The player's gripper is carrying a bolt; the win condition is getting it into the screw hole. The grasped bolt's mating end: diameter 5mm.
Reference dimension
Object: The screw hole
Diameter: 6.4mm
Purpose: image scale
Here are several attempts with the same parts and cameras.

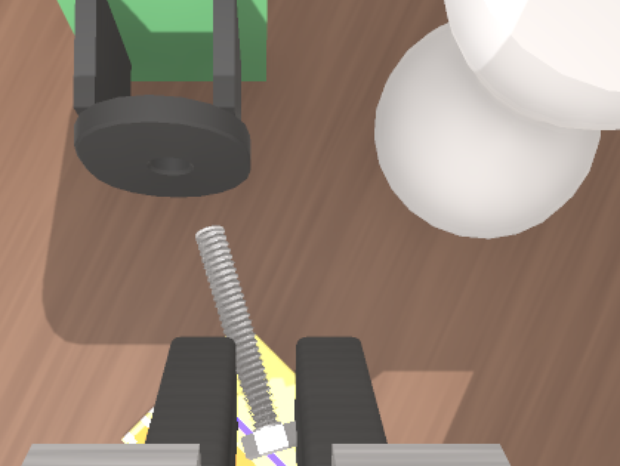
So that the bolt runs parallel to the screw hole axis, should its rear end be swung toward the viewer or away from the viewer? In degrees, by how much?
4.7° away
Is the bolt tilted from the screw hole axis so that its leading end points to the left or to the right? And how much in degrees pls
16.2° left
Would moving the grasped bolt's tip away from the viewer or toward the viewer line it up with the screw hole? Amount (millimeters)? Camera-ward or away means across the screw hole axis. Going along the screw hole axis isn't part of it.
2 mm toward
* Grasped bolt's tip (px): (209, 231)
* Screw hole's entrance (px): (170, 166)
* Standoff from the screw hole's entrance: 10 mm

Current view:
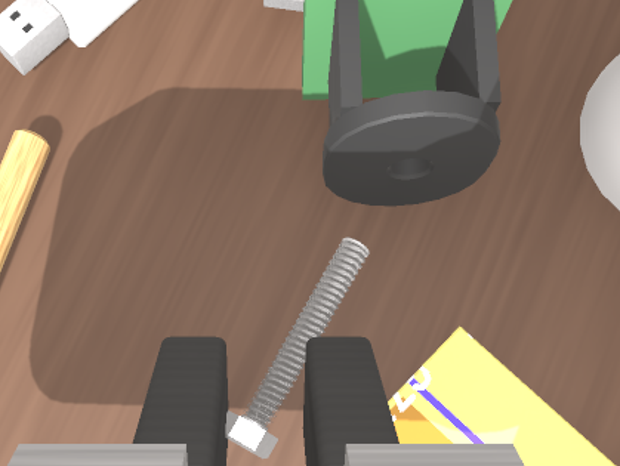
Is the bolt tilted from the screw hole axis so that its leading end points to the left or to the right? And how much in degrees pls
30.4° right
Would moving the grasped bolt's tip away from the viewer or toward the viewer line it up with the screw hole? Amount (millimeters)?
1 mm toward
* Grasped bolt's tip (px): (356, 245)
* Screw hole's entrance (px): (410, 169)
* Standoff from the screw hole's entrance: 12 mm

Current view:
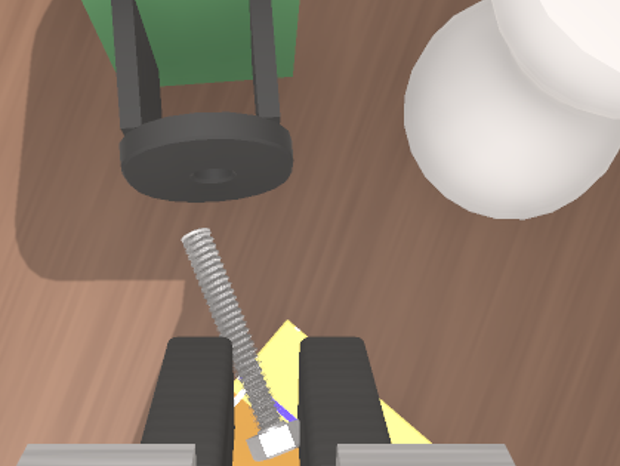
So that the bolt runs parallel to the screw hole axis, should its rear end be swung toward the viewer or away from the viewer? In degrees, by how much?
2.5° away
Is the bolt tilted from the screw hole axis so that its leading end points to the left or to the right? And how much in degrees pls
17.2° left
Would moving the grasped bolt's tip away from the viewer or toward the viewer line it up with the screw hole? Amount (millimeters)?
1 mm away
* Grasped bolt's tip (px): (195, 234)
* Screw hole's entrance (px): (213, 176)
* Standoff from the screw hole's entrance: 9 mm

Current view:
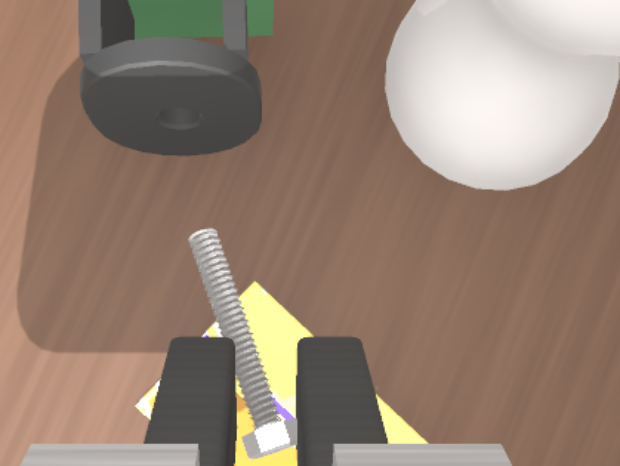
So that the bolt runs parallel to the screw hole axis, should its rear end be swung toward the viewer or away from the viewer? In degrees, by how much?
7.4° away
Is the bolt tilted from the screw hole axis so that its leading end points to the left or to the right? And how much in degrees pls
16.8° left
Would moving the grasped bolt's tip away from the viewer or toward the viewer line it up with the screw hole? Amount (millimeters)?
7 mm toward
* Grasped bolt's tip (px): (202, 234)
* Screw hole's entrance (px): (179, 119)
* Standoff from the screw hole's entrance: 16 mm

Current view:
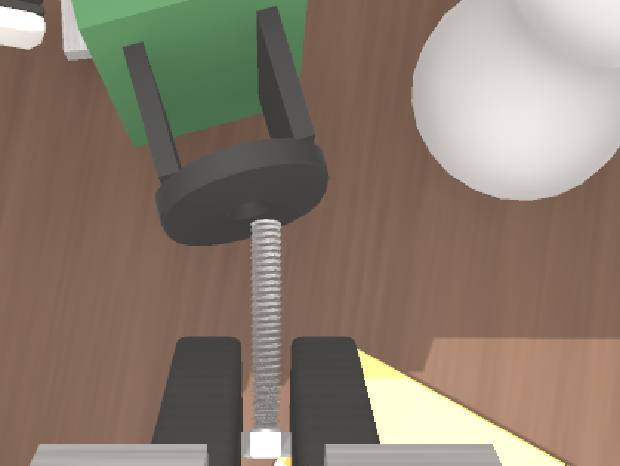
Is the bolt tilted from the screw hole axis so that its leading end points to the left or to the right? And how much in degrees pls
15.7° right
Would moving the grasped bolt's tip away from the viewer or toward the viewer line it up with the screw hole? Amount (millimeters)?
2 mm toward
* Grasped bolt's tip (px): (266, 223)
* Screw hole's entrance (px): (250, 210)
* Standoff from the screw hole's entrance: 2 mm
